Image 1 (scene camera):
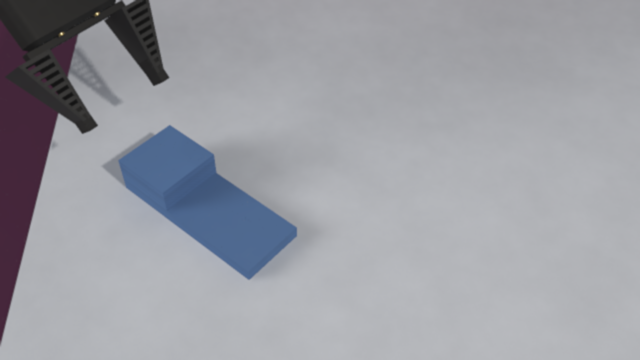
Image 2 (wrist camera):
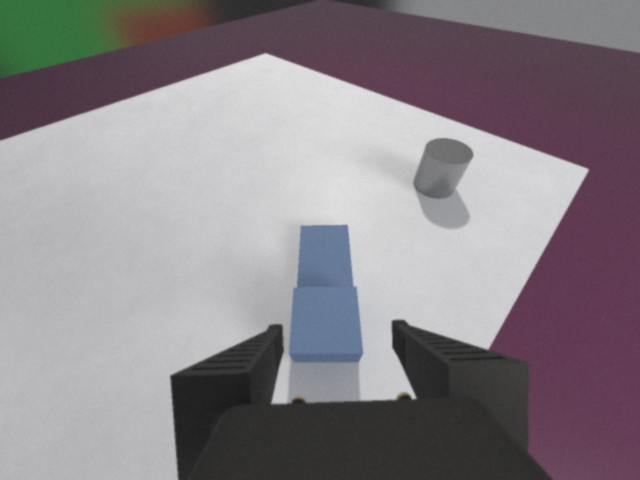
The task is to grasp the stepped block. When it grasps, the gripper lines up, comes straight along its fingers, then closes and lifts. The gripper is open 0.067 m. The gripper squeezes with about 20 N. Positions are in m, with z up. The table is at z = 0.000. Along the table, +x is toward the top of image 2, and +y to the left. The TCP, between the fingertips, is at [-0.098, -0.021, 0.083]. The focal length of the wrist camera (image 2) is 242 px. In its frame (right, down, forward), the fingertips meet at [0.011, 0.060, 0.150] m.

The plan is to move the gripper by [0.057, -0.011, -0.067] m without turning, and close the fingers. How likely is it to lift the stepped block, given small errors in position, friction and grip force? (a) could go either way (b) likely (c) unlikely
c

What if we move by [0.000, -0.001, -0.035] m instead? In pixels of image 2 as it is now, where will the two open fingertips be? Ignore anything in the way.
[291, 351] and [382, 348]

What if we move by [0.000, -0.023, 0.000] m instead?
[320, 338] and [429, 334]

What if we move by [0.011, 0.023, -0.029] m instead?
[259, 333] and [349, 330]

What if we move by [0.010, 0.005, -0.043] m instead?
[286, 340] and [371, 337]

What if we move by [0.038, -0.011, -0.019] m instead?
[305, 293] and [391, 290]
